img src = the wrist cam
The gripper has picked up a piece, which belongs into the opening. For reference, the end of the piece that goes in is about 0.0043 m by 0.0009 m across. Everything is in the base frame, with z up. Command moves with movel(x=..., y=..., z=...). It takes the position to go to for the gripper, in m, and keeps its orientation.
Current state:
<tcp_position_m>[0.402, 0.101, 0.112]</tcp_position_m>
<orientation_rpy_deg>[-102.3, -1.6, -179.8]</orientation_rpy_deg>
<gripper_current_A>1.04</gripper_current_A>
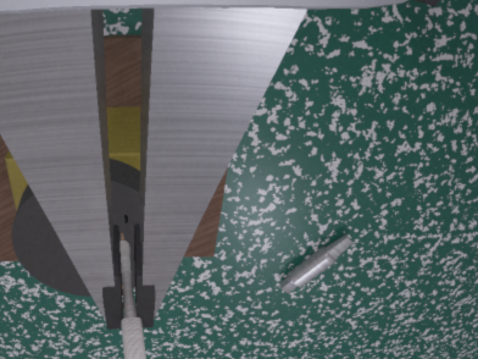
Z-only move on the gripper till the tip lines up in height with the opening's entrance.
movel(x=0.402, y=0.101, z=0.103)
